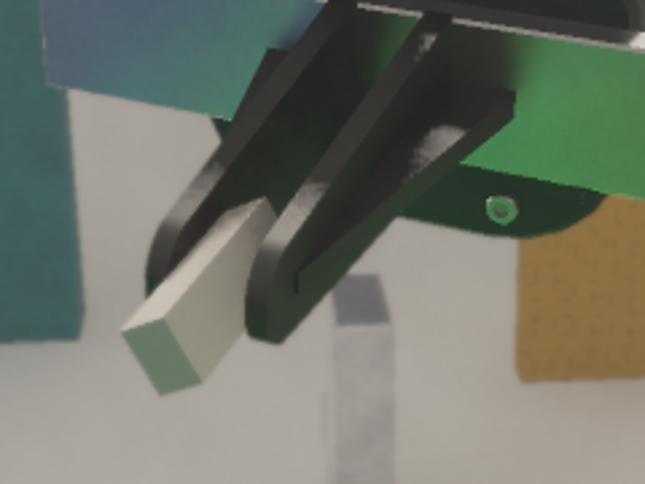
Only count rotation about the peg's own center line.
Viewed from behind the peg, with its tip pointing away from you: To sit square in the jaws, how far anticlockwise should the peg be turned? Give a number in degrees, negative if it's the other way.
31.6

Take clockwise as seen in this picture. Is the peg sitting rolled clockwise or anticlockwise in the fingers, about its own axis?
anticlockwise

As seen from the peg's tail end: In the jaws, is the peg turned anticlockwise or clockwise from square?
clockwise
